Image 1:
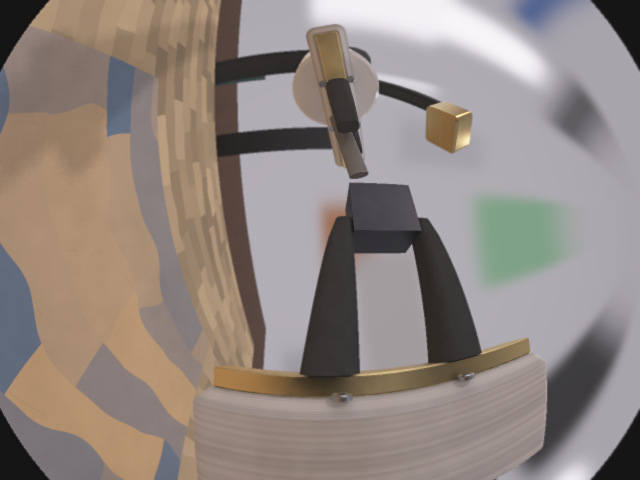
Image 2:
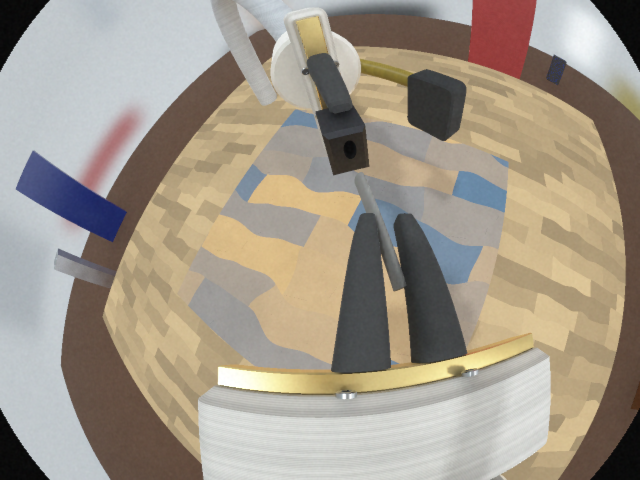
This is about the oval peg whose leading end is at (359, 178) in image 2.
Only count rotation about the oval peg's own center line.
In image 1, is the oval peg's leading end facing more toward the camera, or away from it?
Toward
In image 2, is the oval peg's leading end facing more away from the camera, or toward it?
Away
